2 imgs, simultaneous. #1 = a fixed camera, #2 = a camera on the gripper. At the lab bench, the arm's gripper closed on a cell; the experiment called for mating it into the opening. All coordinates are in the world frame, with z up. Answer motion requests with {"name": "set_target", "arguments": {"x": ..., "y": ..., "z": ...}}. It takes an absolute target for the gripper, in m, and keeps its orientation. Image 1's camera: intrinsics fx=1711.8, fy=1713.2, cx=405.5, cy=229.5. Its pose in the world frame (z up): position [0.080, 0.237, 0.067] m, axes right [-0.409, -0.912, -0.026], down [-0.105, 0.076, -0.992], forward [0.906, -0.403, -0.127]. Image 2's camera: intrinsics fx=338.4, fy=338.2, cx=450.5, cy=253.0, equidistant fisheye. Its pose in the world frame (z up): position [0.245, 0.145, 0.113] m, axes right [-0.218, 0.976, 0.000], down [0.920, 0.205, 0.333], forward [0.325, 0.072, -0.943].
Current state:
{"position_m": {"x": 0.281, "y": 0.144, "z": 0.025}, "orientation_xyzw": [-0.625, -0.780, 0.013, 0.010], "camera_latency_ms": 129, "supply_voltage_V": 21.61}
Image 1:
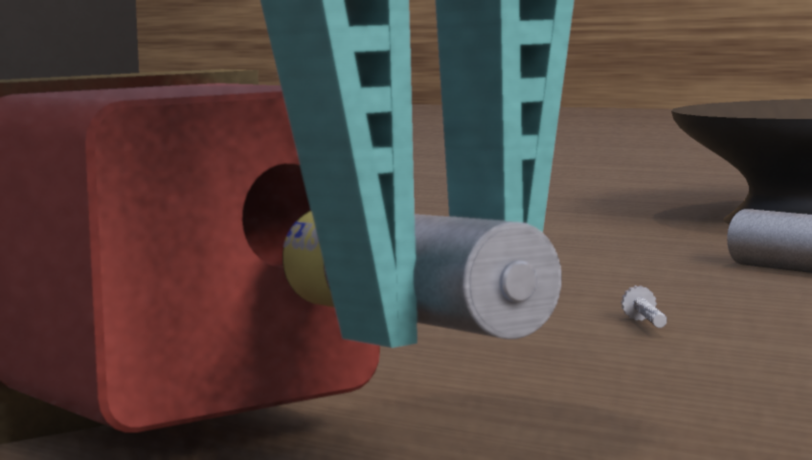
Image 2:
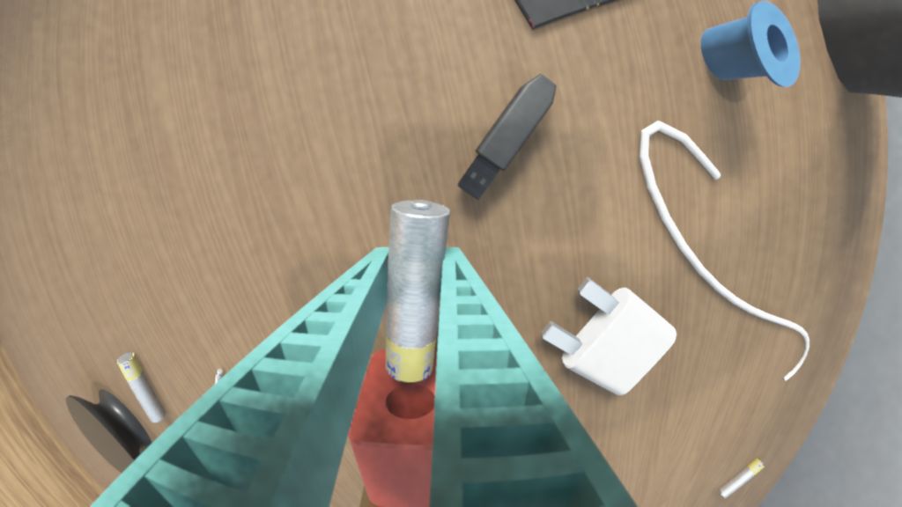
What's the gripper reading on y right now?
0.144 m
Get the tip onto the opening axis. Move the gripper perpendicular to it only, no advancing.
{"name": "set_target", "arguments": {"x": 0.281, "y": 0.144, "z": 0.030}}
